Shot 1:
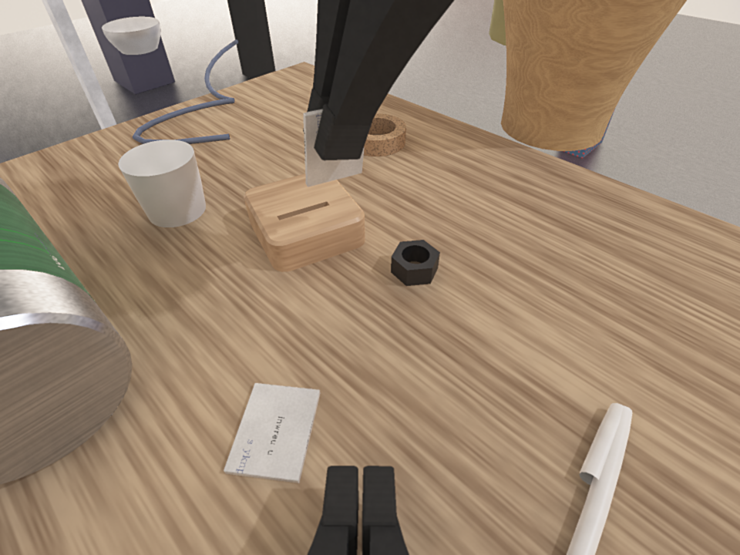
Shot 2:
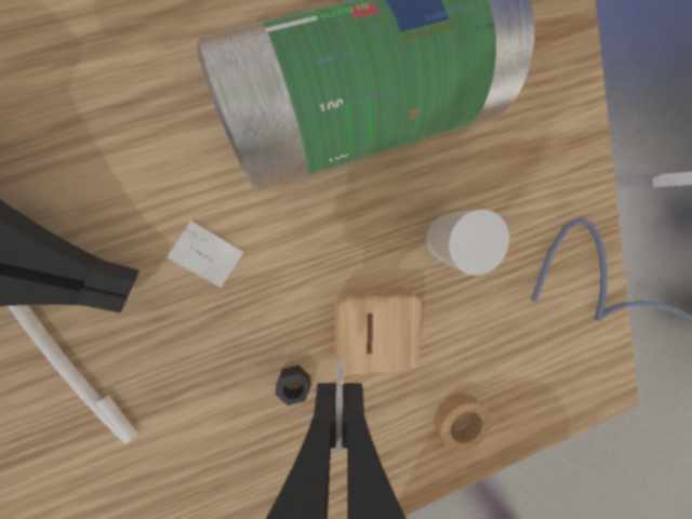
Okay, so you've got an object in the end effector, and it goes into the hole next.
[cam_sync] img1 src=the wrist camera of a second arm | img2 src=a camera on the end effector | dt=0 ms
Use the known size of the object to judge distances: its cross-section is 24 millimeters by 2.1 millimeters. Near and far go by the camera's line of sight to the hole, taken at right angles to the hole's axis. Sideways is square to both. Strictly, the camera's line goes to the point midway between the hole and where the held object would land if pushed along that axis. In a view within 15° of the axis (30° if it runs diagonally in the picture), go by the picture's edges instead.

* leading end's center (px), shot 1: [334, 178]
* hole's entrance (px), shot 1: [303, 210]
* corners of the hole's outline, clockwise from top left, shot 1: [276, 216], [326, 201], [329, 205], [279, 220]
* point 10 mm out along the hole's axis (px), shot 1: [301, 192]
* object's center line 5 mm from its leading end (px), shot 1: [334, 168]
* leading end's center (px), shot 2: [340, 376]
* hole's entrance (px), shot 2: [369, 334]
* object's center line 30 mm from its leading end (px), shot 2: [339, 422]
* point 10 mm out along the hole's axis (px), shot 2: [374, 341]
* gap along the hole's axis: 27 mm
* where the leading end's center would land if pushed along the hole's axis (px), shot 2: [333, 350]
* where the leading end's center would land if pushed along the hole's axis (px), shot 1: [338, 230]
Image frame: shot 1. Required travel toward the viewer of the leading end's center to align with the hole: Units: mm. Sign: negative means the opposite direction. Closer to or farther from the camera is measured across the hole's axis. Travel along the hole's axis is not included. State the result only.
-18
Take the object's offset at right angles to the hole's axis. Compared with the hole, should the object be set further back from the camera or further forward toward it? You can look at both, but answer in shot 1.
Further back
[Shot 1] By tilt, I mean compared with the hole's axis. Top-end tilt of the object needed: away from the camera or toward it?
The top end needs tilting 9° away from the camera.
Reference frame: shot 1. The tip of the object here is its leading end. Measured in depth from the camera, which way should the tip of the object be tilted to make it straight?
Toward the camera
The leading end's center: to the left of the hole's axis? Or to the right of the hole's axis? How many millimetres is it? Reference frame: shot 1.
right, 15 mm
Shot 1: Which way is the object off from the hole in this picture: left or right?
right
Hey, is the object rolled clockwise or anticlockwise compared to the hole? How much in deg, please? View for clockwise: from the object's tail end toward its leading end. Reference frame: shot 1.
0°
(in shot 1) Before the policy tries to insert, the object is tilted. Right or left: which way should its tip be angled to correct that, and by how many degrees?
Right, 4 degrees
